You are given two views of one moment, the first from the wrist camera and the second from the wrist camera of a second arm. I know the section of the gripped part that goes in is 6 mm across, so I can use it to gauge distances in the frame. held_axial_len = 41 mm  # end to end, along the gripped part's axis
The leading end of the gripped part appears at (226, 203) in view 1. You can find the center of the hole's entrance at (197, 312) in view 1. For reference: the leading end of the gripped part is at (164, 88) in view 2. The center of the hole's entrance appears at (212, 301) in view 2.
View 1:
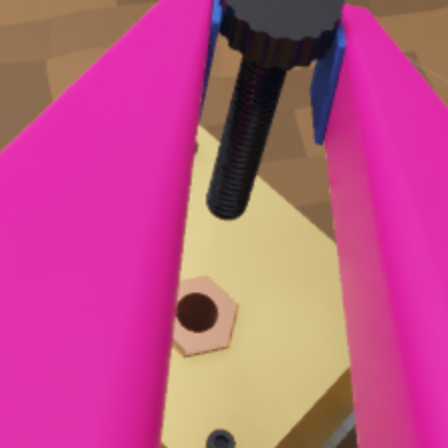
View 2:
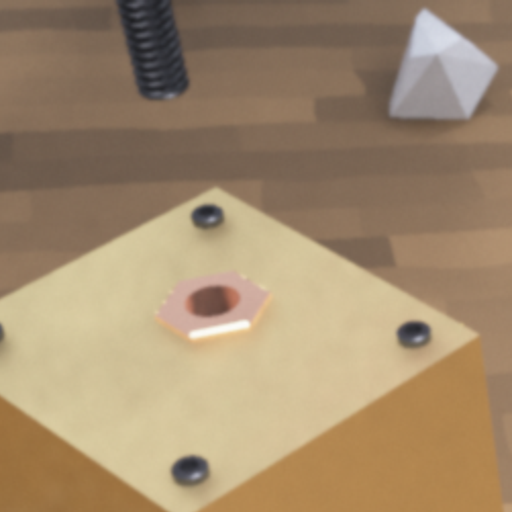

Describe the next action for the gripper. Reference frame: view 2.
It's lined up and straight, so slide it straight in.
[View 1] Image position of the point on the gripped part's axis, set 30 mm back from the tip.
(265, 59)
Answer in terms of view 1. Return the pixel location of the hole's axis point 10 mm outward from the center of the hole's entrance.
(206, 277)
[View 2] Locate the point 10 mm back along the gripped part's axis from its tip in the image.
(144, 7)
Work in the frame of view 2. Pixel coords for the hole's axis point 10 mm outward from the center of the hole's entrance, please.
(195, 231)
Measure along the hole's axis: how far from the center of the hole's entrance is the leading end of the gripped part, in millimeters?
28.9 mm
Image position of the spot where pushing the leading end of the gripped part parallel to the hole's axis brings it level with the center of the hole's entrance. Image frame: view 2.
(214, 299)
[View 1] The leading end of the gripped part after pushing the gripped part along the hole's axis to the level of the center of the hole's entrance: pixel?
(195, 313)
